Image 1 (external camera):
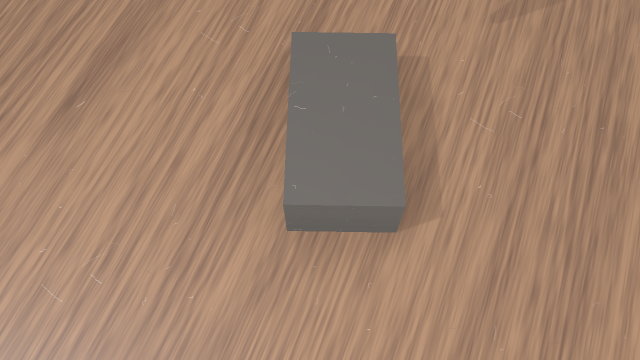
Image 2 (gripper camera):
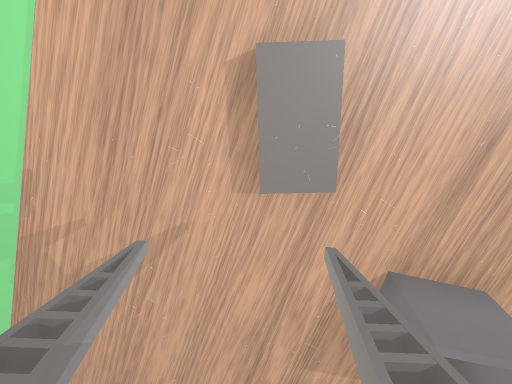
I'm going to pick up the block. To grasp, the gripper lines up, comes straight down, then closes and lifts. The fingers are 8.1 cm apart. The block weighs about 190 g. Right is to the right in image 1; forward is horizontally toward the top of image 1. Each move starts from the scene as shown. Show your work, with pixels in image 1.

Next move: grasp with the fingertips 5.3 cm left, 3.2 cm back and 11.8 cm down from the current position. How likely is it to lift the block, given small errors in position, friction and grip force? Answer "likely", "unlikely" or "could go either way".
Open fingertips: (244, 113) and (390, 121)
Their height above the table: 1.5 cm
Way in: a finger hits the block at (395, 96).
Answer: unlikely

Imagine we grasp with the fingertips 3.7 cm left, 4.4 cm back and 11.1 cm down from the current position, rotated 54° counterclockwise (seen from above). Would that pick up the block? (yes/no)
Open fingertips: (296, 182) and (394, 82)
Their height above the table: 2.2 cm
Way in: a finger hits the block at (293, 181).
Answer: no
